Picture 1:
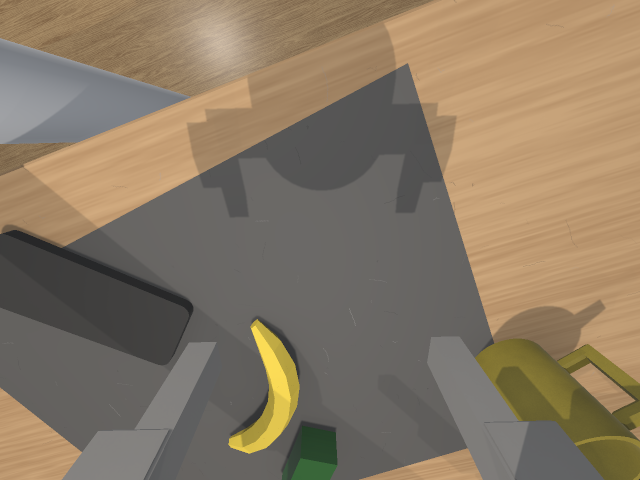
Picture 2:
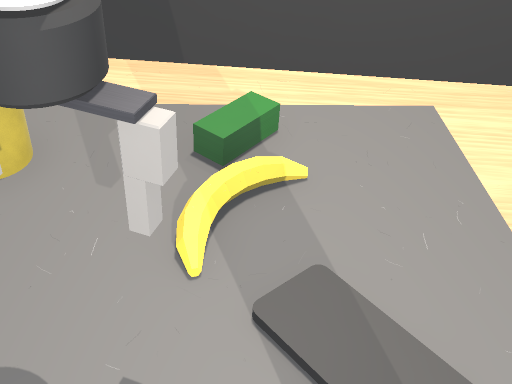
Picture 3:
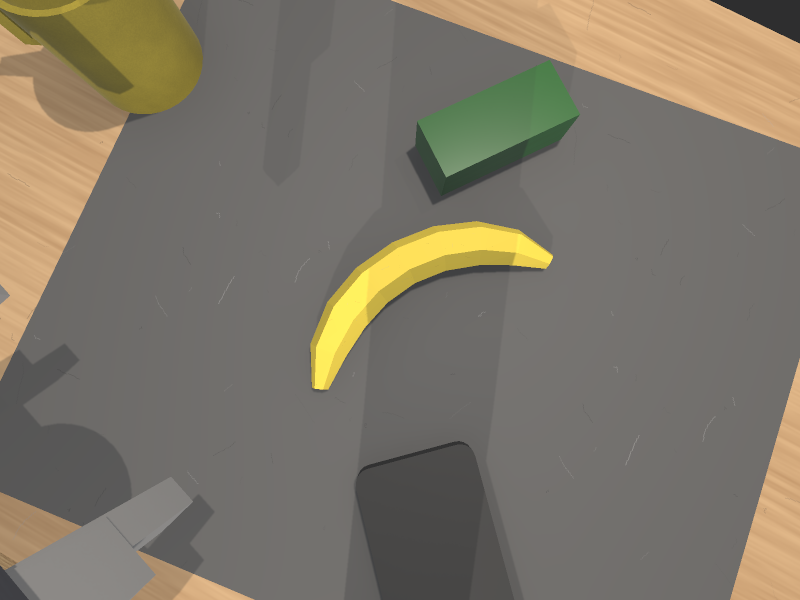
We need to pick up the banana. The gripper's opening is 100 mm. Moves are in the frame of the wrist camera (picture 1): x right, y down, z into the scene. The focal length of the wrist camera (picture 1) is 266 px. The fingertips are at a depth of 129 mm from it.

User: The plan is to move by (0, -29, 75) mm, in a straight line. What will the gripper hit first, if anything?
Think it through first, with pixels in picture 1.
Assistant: Path of the gripper's tip: (324, 350) to (322, 271)
Height above the table: 95 mm to 14 mm
Nothing is in the way.
Answer: Nothing

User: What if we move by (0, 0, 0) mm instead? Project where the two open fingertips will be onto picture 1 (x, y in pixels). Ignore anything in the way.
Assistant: (220, 352) and (427, 348)

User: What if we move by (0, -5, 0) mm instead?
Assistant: (220, 342) and (427, 337)
